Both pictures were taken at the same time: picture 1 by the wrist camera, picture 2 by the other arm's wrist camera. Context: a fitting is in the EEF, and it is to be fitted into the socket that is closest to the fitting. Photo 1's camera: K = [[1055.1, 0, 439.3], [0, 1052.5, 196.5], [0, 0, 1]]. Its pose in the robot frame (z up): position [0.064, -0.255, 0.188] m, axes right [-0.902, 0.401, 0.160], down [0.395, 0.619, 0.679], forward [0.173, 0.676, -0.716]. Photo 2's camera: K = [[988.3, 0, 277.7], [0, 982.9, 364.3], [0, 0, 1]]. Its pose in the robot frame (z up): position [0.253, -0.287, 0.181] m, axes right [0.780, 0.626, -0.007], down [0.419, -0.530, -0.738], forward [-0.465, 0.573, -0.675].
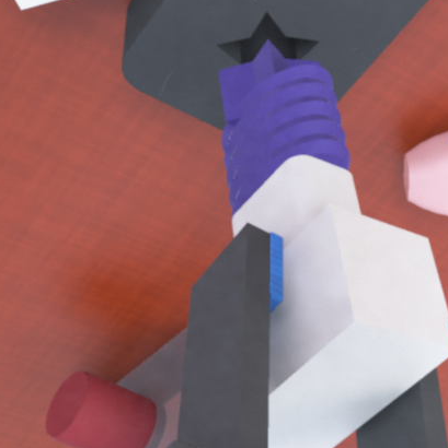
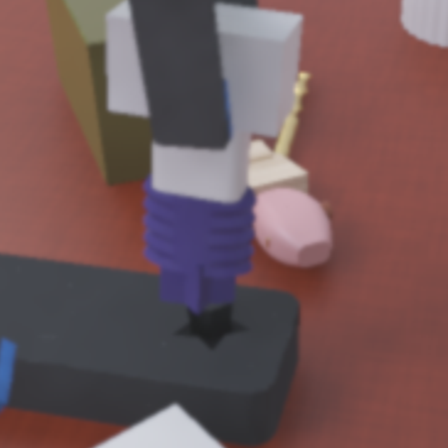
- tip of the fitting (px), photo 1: (269, 76)
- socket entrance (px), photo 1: (269, 56)
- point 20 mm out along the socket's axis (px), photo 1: (273, 121)
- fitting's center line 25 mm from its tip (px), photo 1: (288, 178)
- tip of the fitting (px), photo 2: (196, 295)
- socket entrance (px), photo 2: (210, 324)
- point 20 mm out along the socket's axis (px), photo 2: (206, 261)
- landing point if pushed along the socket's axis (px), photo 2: (199, 328)
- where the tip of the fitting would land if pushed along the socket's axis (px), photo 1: (267, 43)

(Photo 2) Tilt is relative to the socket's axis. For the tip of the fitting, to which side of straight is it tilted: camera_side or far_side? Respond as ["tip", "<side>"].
["tip", "camera_side"]

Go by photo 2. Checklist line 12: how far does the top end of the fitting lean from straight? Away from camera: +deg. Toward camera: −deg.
6°

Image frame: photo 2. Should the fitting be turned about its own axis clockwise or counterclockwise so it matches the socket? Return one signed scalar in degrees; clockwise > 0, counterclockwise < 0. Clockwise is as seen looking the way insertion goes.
0

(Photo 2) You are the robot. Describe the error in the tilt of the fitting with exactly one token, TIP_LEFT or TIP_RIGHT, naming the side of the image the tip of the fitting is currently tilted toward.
TIP_LEFT

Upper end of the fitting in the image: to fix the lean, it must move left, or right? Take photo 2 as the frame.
left

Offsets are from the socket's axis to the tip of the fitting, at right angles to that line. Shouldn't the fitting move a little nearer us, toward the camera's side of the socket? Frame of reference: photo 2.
No

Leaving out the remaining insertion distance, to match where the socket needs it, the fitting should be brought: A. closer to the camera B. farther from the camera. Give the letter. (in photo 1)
B

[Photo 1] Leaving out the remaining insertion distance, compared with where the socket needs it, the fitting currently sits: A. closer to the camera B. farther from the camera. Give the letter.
A
